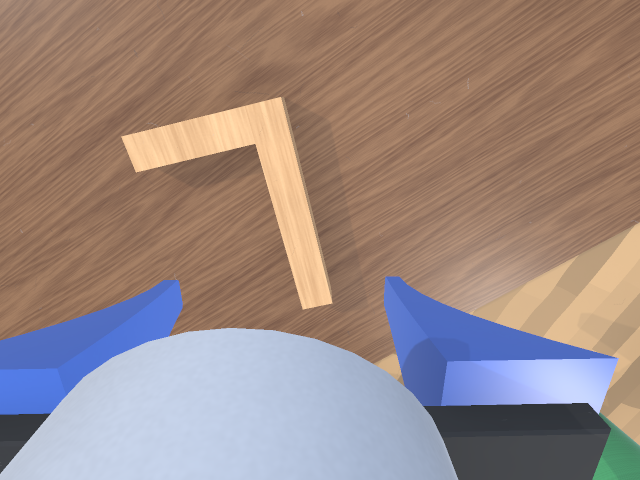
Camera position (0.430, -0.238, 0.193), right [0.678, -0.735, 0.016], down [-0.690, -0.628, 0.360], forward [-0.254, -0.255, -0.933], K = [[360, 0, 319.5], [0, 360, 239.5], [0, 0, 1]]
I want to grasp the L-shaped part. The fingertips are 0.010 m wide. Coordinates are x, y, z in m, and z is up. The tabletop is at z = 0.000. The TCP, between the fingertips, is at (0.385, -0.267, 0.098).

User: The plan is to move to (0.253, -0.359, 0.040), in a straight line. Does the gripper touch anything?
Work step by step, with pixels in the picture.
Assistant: Path of the gripper's tip: (283, 291) to (265, 475)
Height above the table: 0.098 m to 0.040 m
Nothing is in the way.
Answer: No
